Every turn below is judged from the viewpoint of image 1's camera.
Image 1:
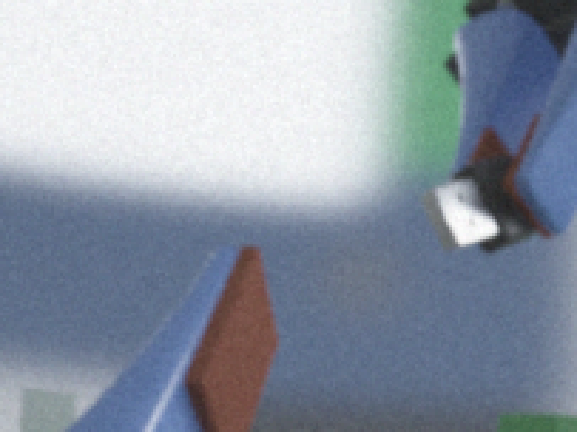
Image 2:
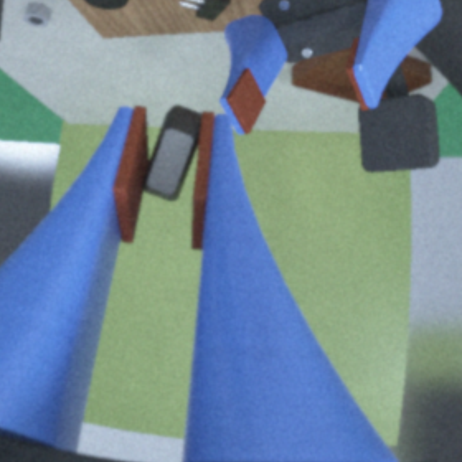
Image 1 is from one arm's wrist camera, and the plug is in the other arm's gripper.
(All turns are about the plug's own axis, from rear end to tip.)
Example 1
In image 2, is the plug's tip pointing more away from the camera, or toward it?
away
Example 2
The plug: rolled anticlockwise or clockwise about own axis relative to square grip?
anticlockwise
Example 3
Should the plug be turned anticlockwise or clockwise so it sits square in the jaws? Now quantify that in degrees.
16° clockwise
